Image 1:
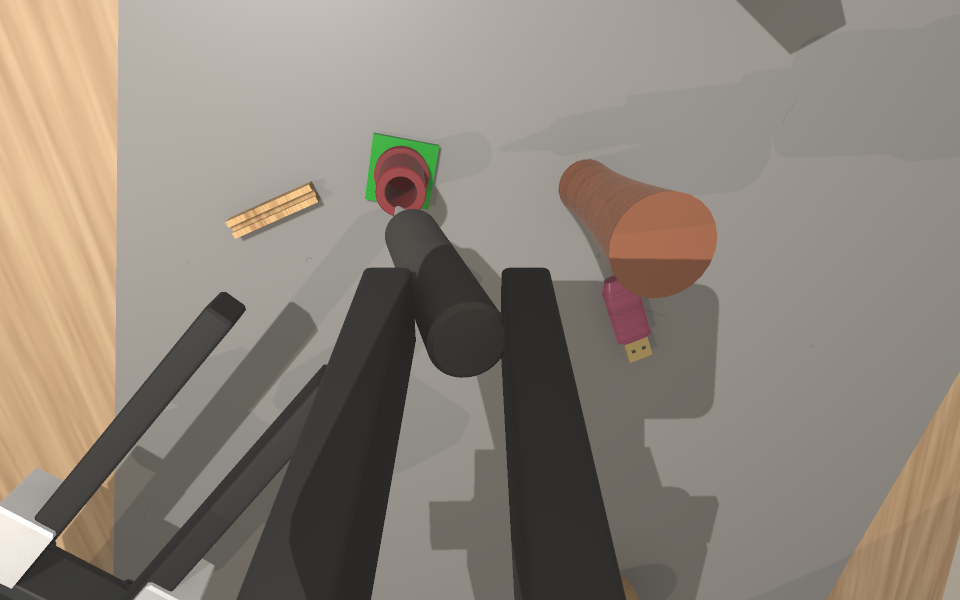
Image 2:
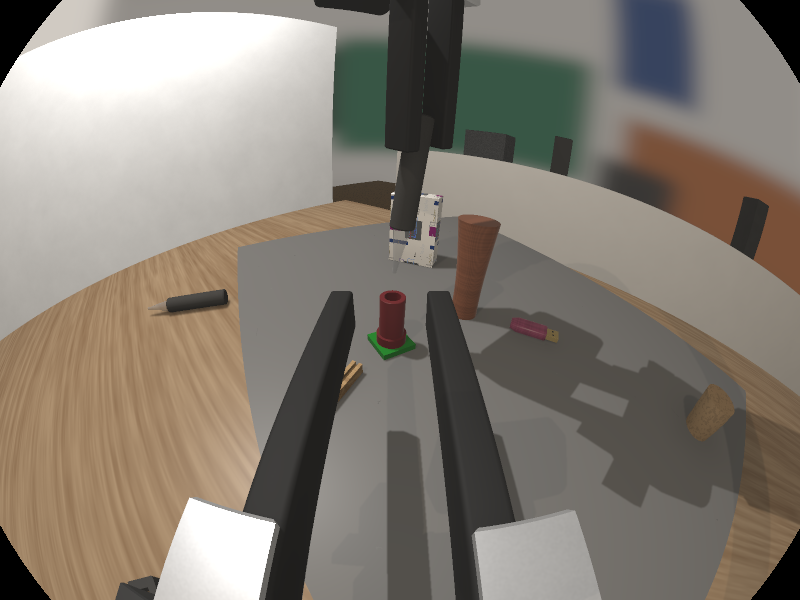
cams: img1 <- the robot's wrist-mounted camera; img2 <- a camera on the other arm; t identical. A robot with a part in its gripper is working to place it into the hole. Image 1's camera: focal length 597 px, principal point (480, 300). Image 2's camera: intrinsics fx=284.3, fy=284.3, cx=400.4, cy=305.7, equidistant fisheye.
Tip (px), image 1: (398, 209)
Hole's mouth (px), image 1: (400, 192)
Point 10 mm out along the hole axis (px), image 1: (400, 199)
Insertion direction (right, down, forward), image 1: [-0.11, -0.38, 0.92]
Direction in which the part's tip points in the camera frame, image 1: [-0.25, -0.38, 0.89]
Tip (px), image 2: (394, 272)
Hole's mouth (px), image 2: (392, 296)
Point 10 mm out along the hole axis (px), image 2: (393, 283)
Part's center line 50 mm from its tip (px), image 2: (407, 196)
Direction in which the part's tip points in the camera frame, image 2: [-0.16, 0.88, 0.46]
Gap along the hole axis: 19 mm
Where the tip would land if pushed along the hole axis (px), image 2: (393, 297)
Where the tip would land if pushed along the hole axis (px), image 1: (398, 196)
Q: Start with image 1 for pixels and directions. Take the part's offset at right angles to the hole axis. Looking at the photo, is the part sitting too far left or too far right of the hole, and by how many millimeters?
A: Too far left, 1 mm
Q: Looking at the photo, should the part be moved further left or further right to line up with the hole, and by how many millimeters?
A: Further right, 1 mm
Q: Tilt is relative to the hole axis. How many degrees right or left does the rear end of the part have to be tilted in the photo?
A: 8° left.
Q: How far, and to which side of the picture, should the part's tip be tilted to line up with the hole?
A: 8° to the right
